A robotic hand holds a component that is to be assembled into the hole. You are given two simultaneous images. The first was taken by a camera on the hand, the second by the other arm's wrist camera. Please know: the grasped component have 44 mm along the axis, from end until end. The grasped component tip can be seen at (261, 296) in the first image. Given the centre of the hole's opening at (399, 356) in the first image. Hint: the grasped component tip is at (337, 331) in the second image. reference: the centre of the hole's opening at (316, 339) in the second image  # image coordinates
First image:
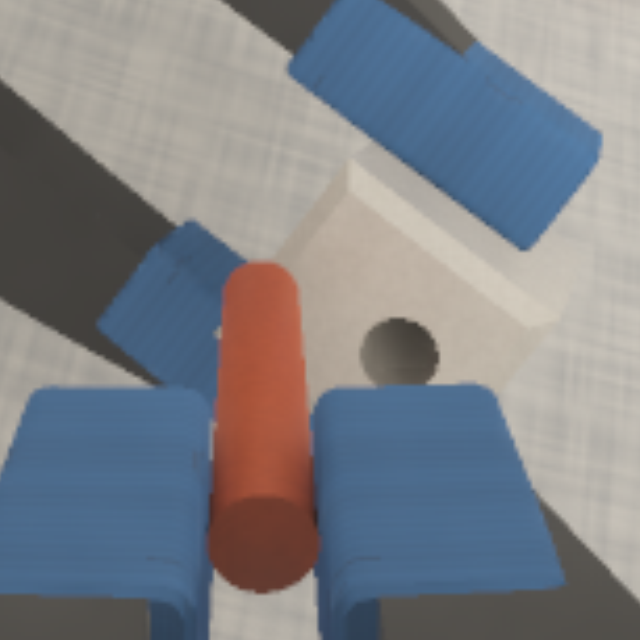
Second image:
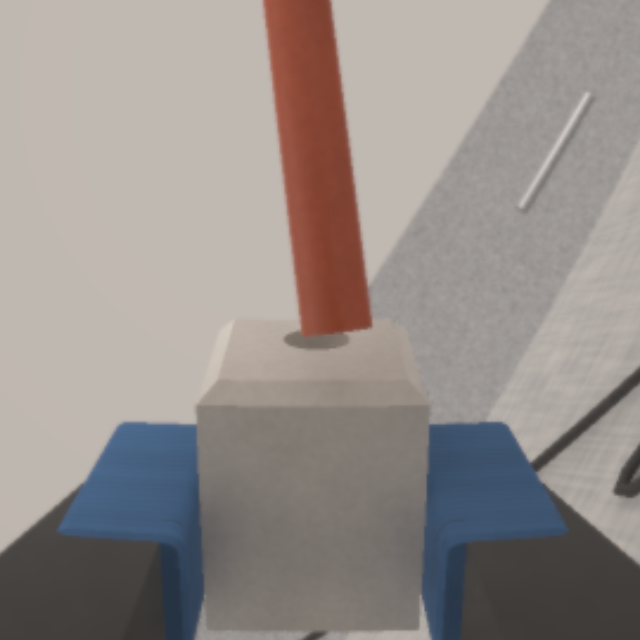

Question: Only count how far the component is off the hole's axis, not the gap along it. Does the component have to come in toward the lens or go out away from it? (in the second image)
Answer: out
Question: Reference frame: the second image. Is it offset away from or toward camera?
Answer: Toward
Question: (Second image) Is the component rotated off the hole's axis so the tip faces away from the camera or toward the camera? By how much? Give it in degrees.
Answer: Toward, 15°
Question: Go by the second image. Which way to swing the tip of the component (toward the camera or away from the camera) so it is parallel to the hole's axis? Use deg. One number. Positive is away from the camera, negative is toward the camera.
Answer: +15
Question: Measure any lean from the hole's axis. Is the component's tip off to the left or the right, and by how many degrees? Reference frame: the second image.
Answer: The right, 7°
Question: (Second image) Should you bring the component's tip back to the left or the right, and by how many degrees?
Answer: The left, 7°
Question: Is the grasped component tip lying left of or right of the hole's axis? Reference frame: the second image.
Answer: Right
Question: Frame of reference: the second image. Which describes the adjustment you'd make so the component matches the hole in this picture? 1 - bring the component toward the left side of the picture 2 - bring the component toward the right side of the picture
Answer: 1
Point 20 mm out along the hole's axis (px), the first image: (340, 435)
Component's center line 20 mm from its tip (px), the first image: (262, 385)
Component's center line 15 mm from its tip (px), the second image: (315, 150)
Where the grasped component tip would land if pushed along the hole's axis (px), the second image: (337, 380)
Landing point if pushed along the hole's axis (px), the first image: (276, 283)
